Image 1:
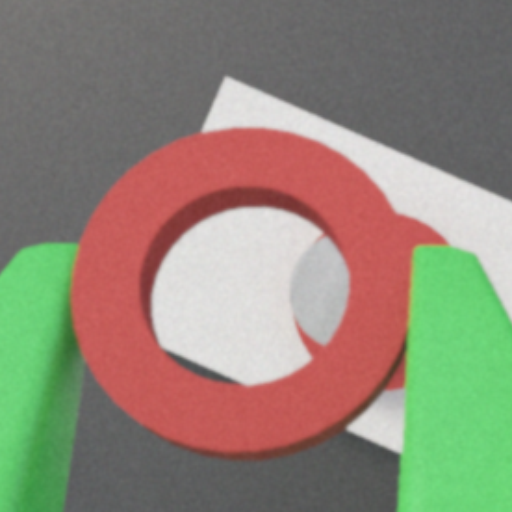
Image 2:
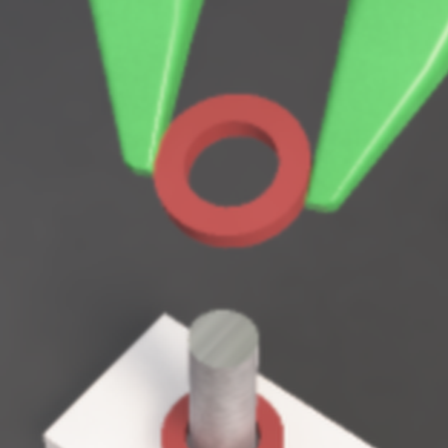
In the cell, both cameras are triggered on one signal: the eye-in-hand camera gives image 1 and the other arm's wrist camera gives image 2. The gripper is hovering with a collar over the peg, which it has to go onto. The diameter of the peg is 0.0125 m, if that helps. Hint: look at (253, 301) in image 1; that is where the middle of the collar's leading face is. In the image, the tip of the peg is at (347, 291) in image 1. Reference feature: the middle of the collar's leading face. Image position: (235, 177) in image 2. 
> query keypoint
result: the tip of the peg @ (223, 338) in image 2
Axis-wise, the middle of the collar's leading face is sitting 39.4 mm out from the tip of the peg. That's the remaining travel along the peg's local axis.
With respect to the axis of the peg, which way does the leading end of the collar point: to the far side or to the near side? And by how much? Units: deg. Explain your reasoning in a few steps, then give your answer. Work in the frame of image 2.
If it were straight, the collar would be seen about 42° from end-on
It's seen about 29° from end-on
Its back end leans 42 - 29 = 13° to the near side, so its leading end points to the far side
Answer: far side, 13°

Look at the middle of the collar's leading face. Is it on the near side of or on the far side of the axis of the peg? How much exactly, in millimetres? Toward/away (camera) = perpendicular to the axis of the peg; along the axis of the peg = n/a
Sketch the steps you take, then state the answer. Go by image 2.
Leading end at (235, 177), peg at (223, 338)
Gap along the axis ≈ 39.4 mm
Pushed straight on, it lands at (233, 329)
Its miss has a component of 9.2 px to the far side
Scale that way ≈ 4.64 px/mm
Offset = 9.2 / 4.64 = 2.0 mm
Answer: far side, 2.0 mm

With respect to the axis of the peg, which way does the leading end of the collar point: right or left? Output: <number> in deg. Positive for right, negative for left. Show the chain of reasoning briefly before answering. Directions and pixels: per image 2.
Leading end at (235, 177)
10 mm back along its center line: (226, 145)
If it were straight, that would be at (235, 132)
The difference has a component of 9.2 px left
At about 6.77 px/mm, that's 9.2 / 6.77 = 1.4 mm
Its back end leans asin(1.4 / 10) = 8° that way, so its leading end points right
Answer: 8
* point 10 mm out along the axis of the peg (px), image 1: (332, 287)
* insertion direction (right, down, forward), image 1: [0.02, 0.00, 1.00]
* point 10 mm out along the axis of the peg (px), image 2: (223, 304)
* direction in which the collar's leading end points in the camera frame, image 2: [0.14, 0.31, 0.94]
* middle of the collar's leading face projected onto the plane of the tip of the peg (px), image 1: (335, 313)

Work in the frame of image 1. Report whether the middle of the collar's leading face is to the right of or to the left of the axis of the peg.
left

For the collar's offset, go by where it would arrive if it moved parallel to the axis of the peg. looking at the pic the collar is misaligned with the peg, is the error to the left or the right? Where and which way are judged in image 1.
to the left
